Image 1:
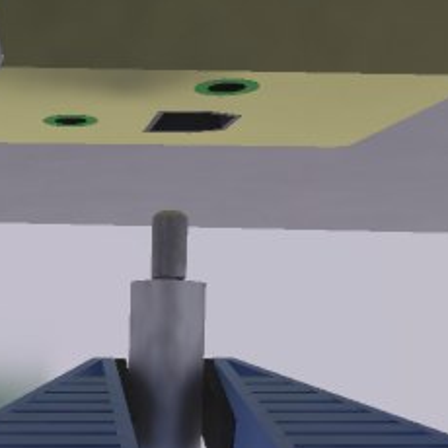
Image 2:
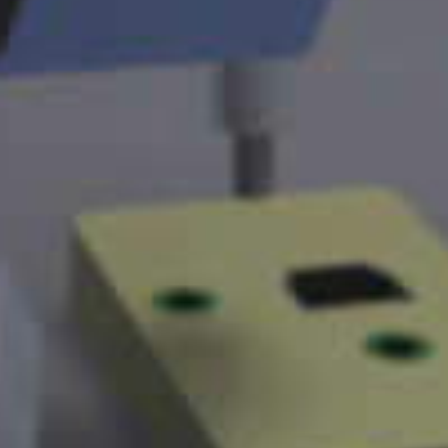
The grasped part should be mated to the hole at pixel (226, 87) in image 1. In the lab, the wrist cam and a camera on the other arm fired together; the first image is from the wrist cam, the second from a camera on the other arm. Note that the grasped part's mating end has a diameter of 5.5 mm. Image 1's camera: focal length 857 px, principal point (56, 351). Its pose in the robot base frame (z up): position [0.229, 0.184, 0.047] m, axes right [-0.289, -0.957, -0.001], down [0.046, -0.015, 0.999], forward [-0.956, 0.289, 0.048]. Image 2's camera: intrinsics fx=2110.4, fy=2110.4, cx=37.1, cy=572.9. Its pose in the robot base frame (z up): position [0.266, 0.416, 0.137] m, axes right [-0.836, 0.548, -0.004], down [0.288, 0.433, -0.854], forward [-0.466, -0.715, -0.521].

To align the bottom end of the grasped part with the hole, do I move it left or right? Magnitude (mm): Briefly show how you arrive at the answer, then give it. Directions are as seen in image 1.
Tip at (170, 212), hole at (226, 87)
Gap along the axis ≈ 17.6 mm
Pushed straight in, it lands at (171, 98)
Its miss has a component of 55.4 px left
Scale that way ≈ 6.7 px/mm
Offset = 55.4 / 6.7 = 8.3 mm
Answer: Right, 8.3 mm
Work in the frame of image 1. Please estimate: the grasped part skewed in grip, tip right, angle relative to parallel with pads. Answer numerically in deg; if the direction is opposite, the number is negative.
2
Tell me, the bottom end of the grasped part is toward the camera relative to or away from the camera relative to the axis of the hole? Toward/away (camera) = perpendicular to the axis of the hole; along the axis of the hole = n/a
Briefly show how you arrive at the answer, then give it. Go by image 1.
Image 1: tip at (170, 212), hole at (226, 87)
Image 2: tip at (252, 196), hole at (184, 301)
Let g be the gap along the axis, d the offset away from image 1's camera, and s the offset to the right in image 1
s ≈ -8.3 mm
In image 1 it looks 18.3 mm out along the axis: 0.97 g + 0.24 d + 0.01 s = 18.3
In image 2 it looks 8.6 mm across the axis (right is positive): 0.87 d - 0.5 s = 8.6
Solving: g = 17.7 mm, d = 5.1 mm
Answer: Away
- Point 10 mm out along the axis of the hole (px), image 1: (225, 155)
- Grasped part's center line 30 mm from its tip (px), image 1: (164, 404)
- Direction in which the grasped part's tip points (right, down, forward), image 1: [0.03, -1.00, 0.00]
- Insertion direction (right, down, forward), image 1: [0.00, -1.00, -0.05]
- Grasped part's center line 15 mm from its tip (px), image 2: (254, 89)
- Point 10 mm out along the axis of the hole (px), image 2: (187, 234)
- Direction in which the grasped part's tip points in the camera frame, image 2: [0.04, 0.83, 0.55]
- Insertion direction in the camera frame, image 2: [0.00, 0.85, 0.52]
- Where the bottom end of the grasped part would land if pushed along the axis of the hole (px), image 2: (246, 316)
